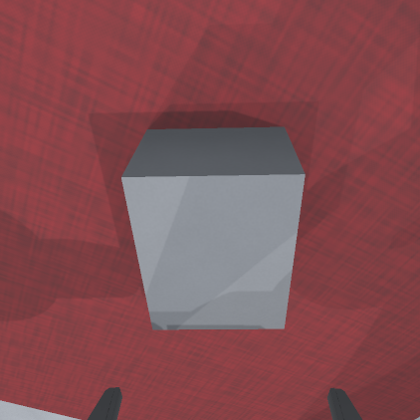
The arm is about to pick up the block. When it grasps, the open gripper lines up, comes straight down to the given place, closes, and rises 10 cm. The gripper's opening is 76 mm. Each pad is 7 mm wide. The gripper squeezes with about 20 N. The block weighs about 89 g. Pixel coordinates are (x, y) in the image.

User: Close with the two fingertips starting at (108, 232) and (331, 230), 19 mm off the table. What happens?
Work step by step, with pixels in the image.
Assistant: Way in: clear.
The fingers overlap it by 18 mm from their tips.
Width at the pads: 45 mm
Once gripped, the pads press on it head-on.
Weight: about 89 g
Center of mass: (216, 230), 1 mm horizontally from the middle of where it's gripped
The pads can hold that.
Answer: It's held firmly, and lifts cleanly.
